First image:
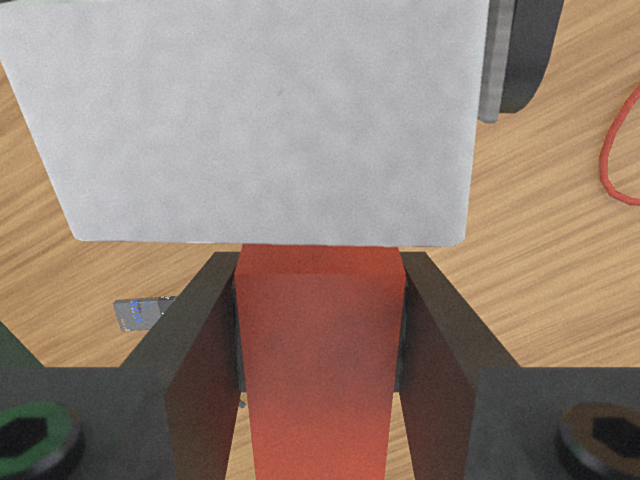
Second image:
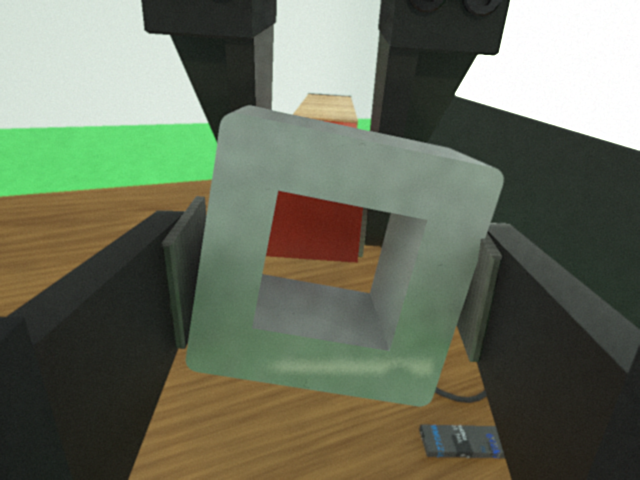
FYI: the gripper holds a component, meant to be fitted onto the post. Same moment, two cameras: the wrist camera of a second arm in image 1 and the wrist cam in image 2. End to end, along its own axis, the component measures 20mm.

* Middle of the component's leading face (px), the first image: (292, 161)
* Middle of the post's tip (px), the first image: (319, 233)
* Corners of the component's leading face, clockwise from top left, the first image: (66, 242), (201, 114), (440, 108), (467, 249)
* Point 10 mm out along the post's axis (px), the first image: (319, 158)
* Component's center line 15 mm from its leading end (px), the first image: (276, 23)
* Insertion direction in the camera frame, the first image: [0.00, 0.87, 0.49]
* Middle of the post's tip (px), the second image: (312, 213)
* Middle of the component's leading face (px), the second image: (328, 232)
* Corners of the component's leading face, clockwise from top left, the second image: (240, 103), (458, 149), (401, 340), (208, 307)
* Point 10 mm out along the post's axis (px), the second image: (309, 231)
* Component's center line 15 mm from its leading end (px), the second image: (334, 263)
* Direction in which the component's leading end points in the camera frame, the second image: [-0.04, -0.31, 0.95]
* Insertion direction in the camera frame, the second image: [0.04, -0.36, 0.93]
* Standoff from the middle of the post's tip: 9.7 mm
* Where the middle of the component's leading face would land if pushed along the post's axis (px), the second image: (329, 214)
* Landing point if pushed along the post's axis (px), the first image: (294, 233)
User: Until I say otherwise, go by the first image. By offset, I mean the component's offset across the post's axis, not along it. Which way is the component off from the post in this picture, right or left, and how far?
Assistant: Left, 3.2 mm
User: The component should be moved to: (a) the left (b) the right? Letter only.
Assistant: b
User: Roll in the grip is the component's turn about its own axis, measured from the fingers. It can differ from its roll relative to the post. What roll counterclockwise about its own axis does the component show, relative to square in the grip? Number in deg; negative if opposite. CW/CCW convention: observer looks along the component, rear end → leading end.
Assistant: -10
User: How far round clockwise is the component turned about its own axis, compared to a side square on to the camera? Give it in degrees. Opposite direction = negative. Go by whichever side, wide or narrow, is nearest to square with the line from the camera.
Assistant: +14
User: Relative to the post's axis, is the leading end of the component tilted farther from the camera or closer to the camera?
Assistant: Farther
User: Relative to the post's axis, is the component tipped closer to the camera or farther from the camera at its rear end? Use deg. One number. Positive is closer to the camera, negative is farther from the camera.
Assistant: +3
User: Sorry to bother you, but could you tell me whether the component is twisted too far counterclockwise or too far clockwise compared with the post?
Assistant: Clockwise
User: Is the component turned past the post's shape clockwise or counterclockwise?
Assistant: clockwise
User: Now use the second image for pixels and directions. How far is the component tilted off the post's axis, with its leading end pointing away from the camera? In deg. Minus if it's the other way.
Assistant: +3
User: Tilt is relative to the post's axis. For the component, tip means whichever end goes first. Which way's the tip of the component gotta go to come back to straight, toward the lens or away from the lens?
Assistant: Toward
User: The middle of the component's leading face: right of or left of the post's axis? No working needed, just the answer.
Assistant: Right
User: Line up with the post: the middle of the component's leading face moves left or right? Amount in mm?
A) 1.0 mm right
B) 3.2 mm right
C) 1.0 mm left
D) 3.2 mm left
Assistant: D
